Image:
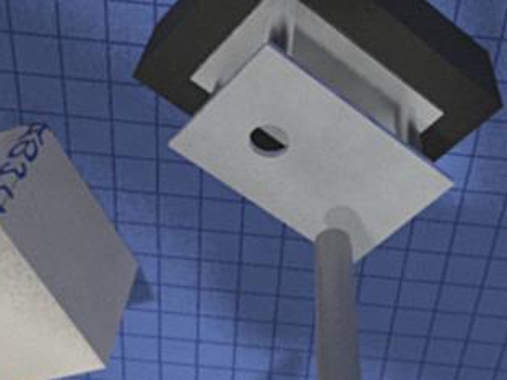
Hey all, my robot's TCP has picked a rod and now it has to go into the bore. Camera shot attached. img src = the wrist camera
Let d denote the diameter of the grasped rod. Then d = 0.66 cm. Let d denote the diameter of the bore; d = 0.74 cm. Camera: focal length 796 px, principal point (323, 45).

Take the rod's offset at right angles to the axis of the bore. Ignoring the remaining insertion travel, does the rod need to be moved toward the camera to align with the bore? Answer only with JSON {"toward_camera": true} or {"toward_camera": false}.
{"toward_camera": true}
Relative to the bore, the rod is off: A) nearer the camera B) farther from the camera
B
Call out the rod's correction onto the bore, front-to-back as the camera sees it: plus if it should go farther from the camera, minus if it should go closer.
-12.6 mm
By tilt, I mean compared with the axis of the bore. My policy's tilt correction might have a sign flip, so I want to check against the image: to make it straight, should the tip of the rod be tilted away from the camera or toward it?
The tip should be tilted toward the camera.
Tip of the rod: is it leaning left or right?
Left.
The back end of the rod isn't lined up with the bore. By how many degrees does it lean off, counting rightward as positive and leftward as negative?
+3°
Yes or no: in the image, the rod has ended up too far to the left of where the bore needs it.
No
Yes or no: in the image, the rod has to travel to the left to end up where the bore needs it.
Yes
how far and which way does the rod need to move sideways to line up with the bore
12.9 mm left
